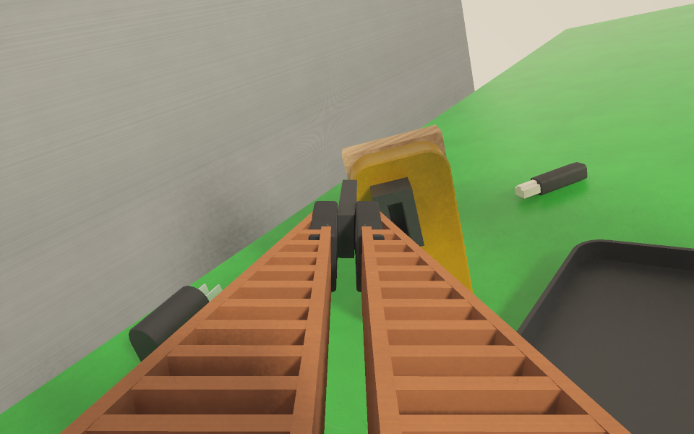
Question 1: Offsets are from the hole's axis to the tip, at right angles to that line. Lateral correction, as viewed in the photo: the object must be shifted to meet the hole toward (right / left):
Right

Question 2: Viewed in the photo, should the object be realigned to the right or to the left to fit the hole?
Right

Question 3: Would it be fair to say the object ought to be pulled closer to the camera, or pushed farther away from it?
pushed

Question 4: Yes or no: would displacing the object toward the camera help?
No

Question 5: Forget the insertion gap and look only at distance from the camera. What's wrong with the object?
Too close to the camera.

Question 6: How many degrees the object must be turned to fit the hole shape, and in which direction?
15° counterclockwise

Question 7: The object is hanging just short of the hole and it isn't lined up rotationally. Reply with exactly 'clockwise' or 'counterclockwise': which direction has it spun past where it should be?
clockwise

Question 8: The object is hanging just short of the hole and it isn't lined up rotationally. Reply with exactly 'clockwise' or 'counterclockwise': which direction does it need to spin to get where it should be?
counterclockwise

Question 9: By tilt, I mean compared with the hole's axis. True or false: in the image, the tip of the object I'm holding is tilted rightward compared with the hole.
True
